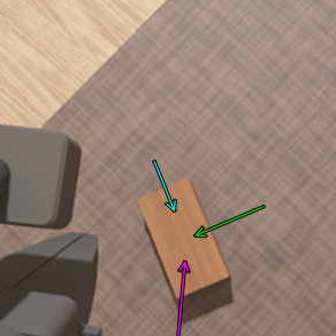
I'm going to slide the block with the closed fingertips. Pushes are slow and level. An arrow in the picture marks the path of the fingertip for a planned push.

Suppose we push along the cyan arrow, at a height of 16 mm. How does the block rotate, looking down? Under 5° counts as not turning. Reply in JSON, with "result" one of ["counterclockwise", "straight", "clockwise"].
{"result": "straight"}
